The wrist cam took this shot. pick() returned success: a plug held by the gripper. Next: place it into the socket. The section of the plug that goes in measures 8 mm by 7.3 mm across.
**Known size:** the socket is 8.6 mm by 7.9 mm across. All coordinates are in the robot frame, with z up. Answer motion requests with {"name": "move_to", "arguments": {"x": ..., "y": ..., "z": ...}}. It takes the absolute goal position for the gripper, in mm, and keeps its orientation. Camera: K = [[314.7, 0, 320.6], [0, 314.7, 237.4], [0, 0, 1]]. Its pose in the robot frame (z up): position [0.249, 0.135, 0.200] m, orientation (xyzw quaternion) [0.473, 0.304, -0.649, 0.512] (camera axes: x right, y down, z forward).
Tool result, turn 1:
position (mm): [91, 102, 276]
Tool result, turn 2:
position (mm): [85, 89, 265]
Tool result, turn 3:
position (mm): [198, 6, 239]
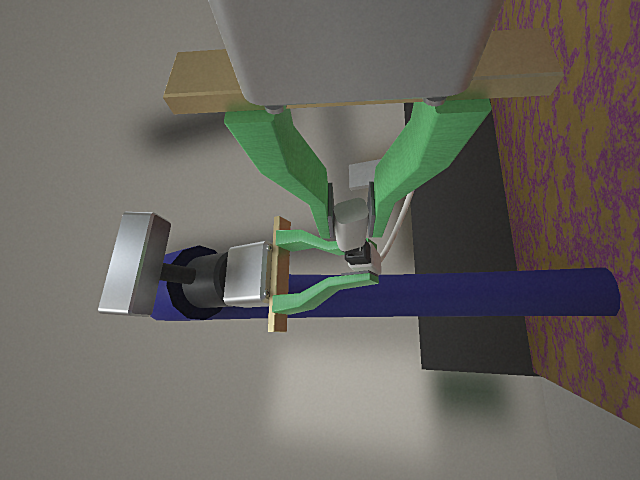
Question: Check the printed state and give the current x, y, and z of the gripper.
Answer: [198, 6, 239]

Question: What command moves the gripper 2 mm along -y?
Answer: {"name": "move_to", "arguments": {"x": 198, "y": 4, "z": 239}}

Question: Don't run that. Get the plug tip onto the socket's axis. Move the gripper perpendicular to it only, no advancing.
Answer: {"name": "move_to", "arguments": {"x": 198, "y": 6, "z": 237}}

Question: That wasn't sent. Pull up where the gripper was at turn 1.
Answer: [91, 102, 276]
